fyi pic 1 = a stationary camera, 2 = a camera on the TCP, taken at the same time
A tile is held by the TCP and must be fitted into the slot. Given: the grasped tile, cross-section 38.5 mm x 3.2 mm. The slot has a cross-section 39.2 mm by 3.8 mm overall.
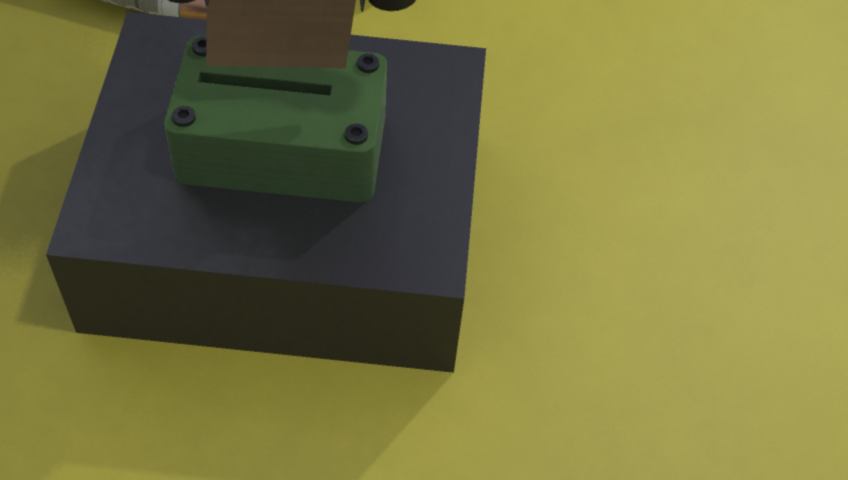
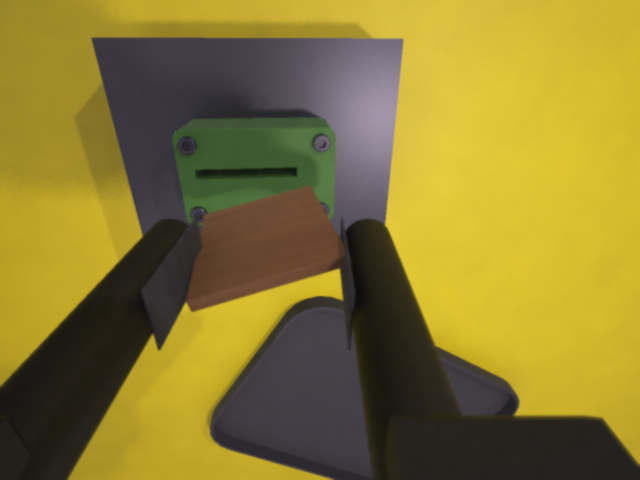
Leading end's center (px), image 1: (276, 63)
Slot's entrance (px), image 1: (264, 83)
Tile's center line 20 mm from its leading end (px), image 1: (280, 11)
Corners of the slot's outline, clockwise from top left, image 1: (199, 71), (331, 85), (330, 95), (197, 81)
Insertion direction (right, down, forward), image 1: [-0.05, 0.57, 0.82]
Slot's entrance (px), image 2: (246, 173)
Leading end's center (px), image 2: (259, 203)
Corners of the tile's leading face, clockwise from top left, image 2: (205, 214), (310, 184), (312, 193), (208, 222)
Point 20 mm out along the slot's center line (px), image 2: (241, 191)
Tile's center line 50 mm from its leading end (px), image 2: (270, 281)
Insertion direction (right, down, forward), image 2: [-0.09, -0.46, 0.88]
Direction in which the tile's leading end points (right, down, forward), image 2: [-0.19, -0.45, 0.87]
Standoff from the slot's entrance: 15.9 mm
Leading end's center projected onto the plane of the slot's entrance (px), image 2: (261, 188)
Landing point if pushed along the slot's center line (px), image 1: (279, 101)

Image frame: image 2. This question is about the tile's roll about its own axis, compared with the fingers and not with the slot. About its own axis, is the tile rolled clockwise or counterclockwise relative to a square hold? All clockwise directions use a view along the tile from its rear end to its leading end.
Counterclockwise

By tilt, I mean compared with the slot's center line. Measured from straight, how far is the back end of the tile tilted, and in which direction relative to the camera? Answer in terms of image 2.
2.2°, toward the camera

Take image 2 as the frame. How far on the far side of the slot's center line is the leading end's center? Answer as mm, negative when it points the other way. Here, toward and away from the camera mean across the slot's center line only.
+4.4

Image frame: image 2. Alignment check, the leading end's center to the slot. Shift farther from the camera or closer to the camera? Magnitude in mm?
Closer, 4.4 mm

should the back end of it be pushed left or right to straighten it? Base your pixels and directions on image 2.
left

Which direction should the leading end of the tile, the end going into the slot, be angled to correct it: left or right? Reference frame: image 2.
right

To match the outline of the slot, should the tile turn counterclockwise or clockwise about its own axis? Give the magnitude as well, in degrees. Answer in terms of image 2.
Clockwise, 12.2 degrees
